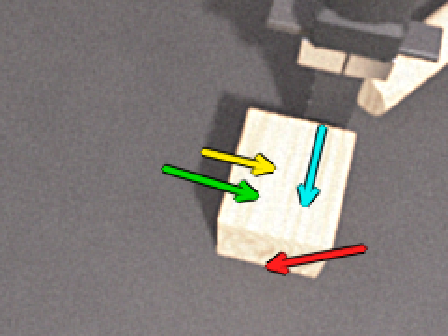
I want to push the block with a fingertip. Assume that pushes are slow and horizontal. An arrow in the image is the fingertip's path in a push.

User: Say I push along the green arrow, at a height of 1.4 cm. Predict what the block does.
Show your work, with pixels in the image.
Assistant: The push goes from [165, 168] to [254, 195].
In the image, it goes mostly right.
The center of mass is at [283, 195]. Projected to the push's height, it's at [281, 204].
The push's line passes through the center of mass.
Pushing right, through the center of mass, slides it with almost no turn.
Answer: It slides along with almost no turn.
